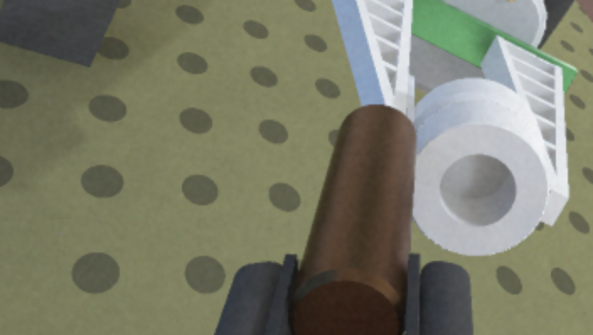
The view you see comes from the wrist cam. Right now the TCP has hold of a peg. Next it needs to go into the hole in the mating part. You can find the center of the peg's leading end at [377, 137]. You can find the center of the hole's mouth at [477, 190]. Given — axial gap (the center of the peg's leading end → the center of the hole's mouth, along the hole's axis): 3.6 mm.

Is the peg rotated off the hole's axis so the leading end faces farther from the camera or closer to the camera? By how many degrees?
6.0° closer
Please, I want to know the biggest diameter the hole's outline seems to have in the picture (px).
77
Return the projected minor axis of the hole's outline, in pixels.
72
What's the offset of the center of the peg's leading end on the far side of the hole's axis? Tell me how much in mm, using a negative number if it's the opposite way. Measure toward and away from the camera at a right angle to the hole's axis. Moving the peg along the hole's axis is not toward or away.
-13
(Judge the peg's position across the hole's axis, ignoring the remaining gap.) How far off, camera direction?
13 mm too close to the camera.
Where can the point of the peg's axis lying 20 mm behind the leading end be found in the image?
[367, 199]
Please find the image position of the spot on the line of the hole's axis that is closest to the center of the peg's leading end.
[478, 199]
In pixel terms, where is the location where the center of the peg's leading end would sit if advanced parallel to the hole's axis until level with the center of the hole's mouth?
[379, 130]
